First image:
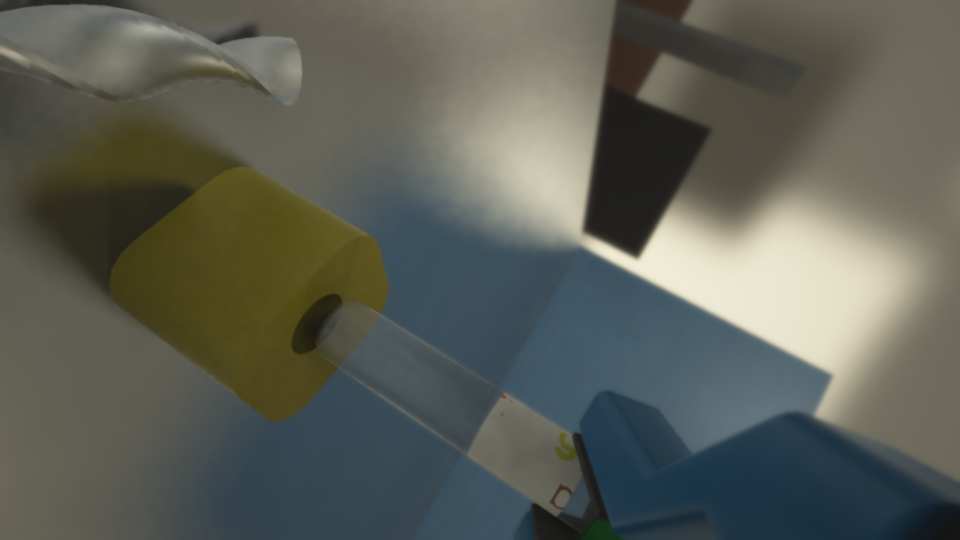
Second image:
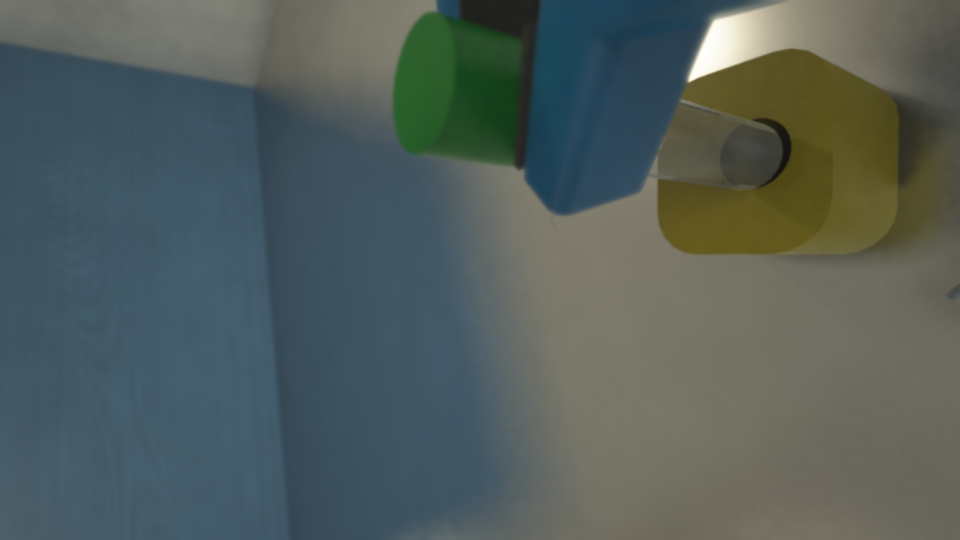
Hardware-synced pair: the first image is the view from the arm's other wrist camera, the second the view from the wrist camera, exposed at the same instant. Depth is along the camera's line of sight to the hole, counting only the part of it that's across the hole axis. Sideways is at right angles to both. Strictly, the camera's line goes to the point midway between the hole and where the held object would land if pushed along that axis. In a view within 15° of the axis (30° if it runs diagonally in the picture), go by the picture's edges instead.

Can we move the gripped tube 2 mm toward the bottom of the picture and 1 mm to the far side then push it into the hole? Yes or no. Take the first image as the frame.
Yes. It's already straight, so go ahead.
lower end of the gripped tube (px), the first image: [337, 325]
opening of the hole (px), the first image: [318, 324]
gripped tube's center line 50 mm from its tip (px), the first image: [562, 473]
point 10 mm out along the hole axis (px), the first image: [357, 349]
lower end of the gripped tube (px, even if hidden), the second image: [749, 157]
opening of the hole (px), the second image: [753, 153]
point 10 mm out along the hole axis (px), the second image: [726, 147]
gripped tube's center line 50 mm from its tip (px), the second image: [557, 115]
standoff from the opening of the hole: 4 mm
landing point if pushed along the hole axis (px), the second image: [760, 160]
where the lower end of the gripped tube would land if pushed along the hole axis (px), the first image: [321, 315]
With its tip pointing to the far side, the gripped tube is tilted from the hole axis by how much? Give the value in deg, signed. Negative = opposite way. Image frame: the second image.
0
